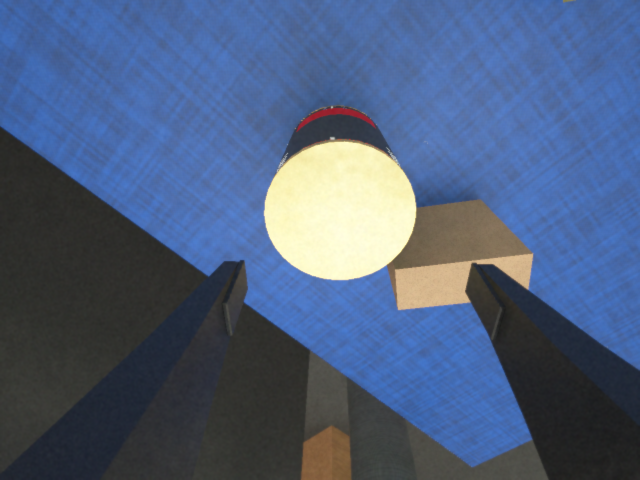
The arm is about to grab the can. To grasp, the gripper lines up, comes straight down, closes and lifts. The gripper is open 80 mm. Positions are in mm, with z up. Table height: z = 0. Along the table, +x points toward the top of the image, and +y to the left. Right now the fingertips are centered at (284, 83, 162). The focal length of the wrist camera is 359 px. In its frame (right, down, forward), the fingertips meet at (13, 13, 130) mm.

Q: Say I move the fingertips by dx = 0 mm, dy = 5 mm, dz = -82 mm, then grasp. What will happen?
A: It's held firmly, and lifts cleanly.

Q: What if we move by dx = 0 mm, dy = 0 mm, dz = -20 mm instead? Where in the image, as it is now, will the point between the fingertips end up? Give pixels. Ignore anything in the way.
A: (353, 248)

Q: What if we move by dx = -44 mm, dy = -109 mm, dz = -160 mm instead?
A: (477, 210)
